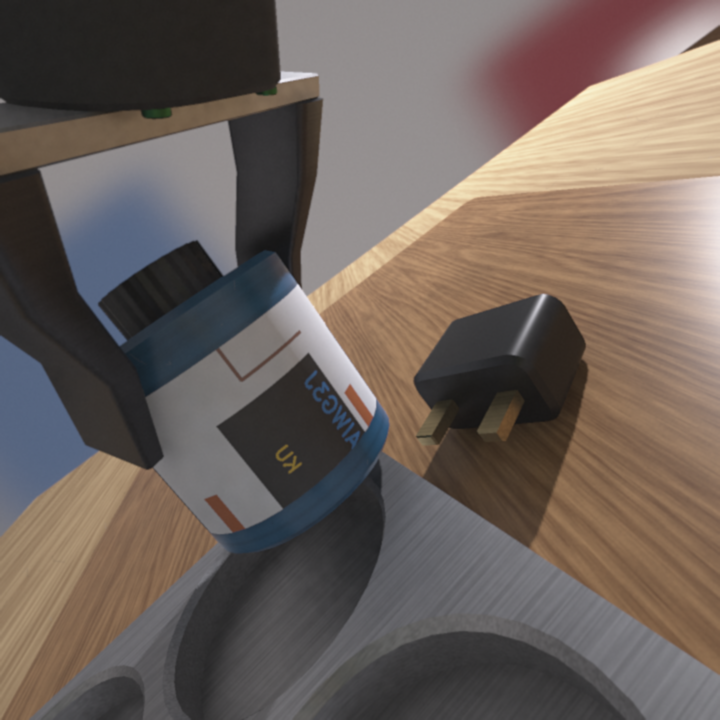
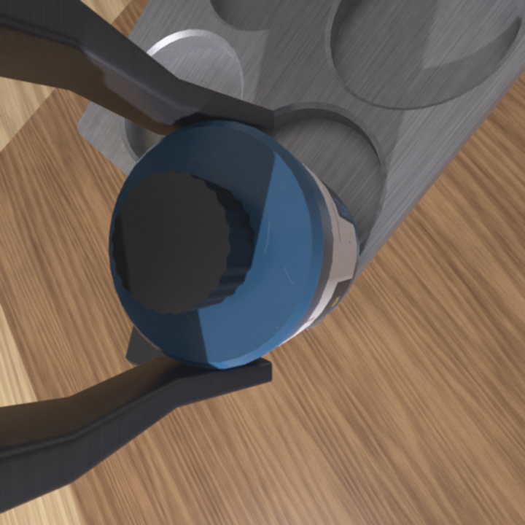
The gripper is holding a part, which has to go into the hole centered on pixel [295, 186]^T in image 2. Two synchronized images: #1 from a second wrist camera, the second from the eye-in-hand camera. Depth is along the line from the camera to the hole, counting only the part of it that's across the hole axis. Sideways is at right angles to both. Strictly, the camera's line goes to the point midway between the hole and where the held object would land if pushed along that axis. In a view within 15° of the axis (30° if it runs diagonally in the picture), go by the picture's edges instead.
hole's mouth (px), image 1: [273, 575]
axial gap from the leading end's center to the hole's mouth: 7.5 mm
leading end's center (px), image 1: [307, 475]
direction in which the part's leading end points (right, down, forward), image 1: [0.54, 0.80, 0.26]
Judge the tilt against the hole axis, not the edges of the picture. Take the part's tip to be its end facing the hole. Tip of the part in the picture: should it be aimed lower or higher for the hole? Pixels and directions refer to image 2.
lower
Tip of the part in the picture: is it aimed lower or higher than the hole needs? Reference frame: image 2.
higher
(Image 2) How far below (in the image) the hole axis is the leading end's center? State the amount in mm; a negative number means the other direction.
28.2
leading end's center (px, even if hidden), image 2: [281, 251]
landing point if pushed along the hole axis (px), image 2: [287, 253]
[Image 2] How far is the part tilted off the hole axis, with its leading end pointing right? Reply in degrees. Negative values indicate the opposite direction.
1
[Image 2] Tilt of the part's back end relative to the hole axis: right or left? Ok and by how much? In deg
left, 1 degree
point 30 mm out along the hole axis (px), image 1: [196, 502]
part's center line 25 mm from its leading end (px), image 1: [258, 412]
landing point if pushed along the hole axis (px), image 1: [322, 492]
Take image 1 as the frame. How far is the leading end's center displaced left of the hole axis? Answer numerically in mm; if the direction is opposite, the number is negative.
-25.5
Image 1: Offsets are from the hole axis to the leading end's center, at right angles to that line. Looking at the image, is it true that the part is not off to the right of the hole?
No
